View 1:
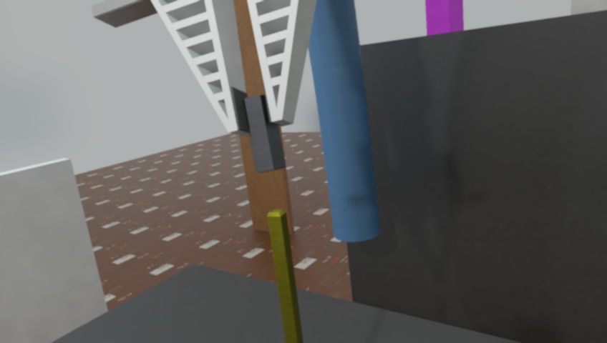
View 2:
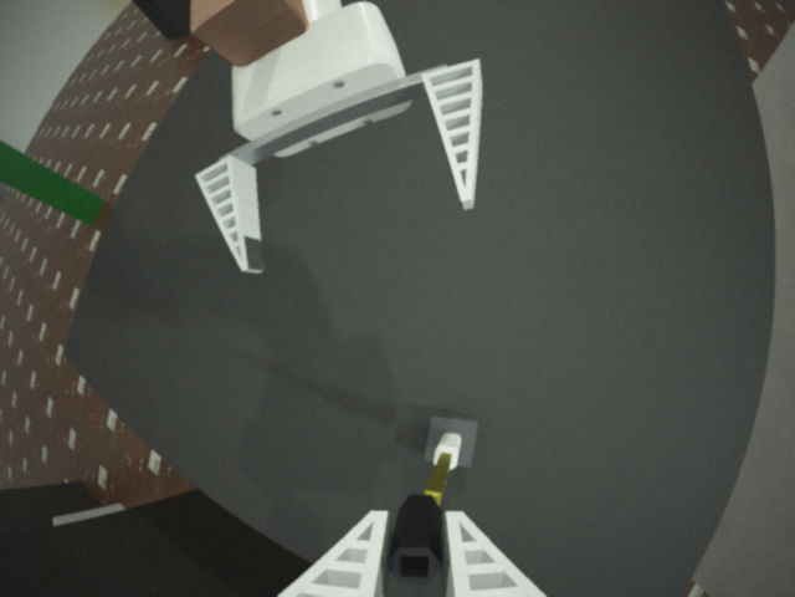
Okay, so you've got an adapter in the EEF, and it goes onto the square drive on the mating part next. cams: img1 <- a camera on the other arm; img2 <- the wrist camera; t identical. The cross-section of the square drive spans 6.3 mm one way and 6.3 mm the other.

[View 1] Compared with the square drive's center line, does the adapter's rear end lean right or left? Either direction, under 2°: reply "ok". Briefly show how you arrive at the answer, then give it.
Leading end at (270, 169)
20 mm back along its center line: (261, 121)
If it were straight, that would be at (264, 121)
The difference has a component of 2.4 px left
At about 2.51 px/mm, that's 2.4 / 2.51 = 1.0 mm
Its rear end leans asin(1.0 / 20) = 3° that way, so its leading end points right
=> left

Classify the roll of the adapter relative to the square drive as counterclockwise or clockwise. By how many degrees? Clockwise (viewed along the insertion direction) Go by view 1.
8° counterclockwise

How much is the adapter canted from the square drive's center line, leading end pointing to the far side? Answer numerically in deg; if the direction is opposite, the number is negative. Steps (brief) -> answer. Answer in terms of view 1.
If it were straight, the adapter would be seen about 77° from end-on
It's seen about 86° from end-on
Its rear end leans 86 - 77 = 9° to the far side, so its leading end points to the near side
=> -9

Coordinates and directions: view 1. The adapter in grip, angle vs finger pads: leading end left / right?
left

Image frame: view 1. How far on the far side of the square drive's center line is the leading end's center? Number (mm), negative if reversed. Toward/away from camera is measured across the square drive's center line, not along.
-3.7

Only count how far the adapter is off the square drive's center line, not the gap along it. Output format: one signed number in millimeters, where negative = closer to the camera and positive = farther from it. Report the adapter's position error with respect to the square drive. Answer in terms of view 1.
-3.7
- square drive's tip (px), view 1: (276, 211)
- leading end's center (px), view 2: (420, 510)
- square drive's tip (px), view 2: (431, 500)
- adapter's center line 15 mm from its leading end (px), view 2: (417, 535)
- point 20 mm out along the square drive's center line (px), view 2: (423, 521)
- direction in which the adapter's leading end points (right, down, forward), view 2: [0.10, 0.09, 0.99]
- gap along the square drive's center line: 18.9 mm
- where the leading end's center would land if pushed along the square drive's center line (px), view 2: (427, 491)
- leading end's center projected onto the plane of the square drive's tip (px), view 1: (276, 213)

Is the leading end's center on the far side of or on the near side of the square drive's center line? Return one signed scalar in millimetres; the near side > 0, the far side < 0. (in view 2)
+2.9

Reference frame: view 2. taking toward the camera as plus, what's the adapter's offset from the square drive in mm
+2.9 mm
